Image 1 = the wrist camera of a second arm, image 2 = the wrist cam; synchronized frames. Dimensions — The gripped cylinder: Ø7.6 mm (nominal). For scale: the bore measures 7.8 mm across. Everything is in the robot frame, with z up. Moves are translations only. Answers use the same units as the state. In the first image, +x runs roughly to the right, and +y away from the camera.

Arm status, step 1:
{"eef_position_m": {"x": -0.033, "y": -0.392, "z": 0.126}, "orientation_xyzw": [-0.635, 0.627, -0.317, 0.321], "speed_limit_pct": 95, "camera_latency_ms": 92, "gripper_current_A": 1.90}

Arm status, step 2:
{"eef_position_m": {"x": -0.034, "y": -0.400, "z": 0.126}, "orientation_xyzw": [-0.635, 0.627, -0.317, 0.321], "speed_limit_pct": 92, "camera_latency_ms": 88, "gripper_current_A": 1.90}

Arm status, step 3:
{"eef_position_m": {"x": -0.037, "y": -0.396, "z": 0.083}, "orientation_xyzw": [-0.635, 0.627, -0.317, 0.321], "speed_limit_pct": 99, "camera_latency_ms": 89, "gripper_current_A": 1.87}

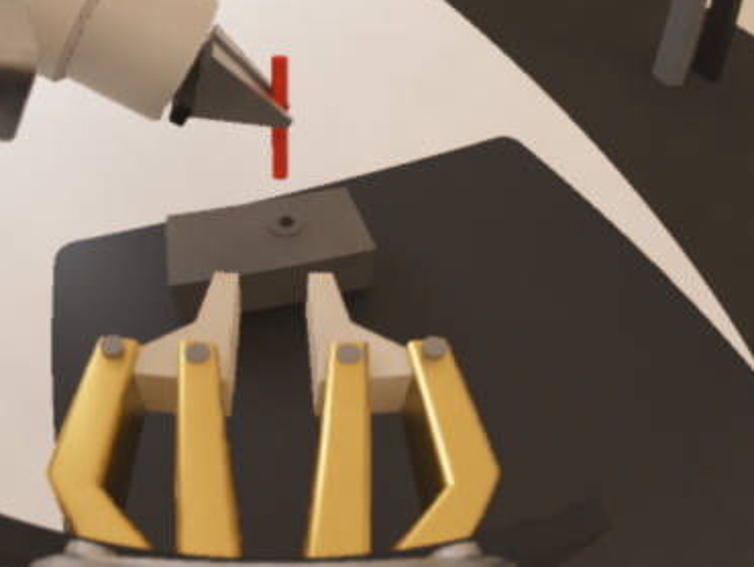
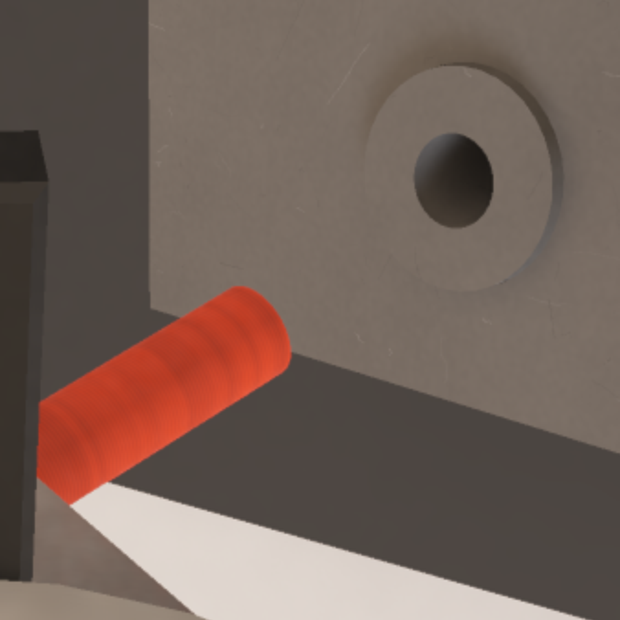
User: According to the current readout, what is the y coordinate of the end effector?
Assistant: -0.396
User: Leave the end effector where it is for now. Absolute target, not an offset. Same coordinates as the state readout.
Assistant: {"x": -0.037, "y": -0.396, "z": 0.083}
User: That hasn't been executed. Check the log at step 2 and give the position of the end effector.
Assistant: {"x": -0.034, "y": -0.400, "z": 0.126}
